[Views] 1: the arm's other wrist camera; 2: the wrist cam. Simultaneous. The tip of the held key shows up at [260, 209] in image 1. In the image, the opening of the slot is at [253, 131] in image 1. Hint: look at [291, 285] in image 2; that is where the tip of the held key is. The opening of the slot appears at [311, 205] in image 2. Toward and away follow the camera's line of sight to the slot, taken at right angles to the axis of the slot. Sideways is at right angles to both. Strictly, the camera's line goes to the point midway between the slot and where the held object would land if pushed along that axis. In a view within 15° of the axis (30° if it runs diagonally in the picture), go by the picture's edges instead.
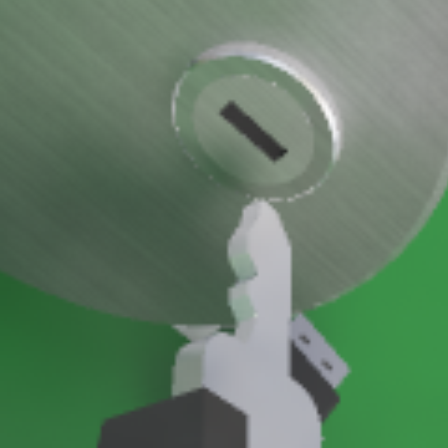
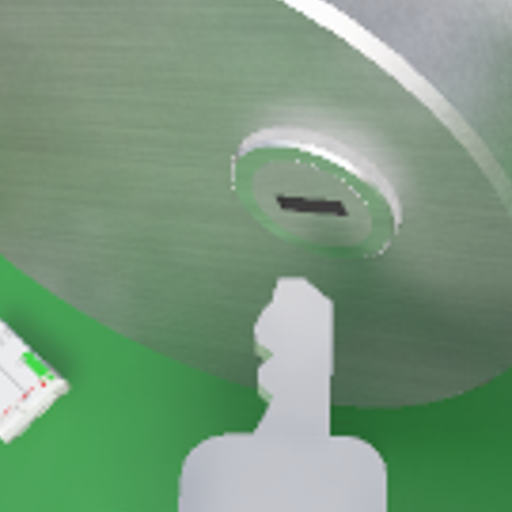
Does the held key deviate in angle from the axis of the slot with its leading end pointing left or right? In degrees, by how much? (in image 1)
Left, 19.7 deg
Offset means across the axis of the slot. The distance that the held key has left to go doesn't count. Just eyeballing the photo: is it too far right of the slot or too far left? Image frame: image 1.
It's too far right.
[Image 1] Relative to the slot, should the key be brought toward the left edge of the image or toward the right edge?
It should be brought toward the left edge.
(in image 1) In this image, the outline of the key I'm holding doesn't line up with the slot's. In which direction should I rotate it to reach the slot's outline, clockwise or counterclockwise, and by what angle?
Counterclockwise, 18.7°.
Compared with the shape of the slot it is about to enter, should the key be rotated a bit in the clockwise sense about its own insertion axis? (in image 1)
No
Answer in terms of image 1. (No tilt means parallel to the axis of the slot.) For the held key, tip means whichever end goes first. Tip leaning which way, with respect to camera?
Toward the camera.
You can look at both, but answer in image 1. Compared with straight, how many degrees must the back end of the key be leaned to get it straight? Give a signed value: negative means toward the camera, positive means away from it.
-6.3°
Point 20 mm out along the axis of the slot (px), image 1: [190, 241]
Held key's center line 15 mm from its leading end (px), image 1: [255, 331]
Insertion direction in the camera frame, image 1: [0.24, -0.70, 0.67]
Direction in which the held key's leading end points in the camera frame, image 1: [-0.02, -0.87, 0.50]
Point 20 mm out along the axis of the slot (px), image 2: [243, 354]
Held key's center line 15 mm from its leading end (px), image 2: [287, 409]
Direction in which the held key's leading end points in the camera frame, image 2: [-0.02, -0.87, 0.50]
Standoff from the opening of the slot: 13 mm
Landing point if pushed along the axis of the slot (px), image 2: [334, 189]
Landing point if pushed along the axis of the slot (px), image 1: [296, 141]
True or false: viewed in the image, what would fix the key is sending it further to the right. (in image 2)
False
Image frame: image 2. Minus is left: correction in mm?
-2 mm
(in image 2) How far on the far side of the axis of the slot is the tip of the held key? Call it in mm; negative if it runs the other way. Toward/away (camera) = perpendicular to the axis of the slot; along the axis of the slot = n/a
-5
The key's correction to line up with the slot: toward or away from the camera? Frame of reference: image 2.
Away
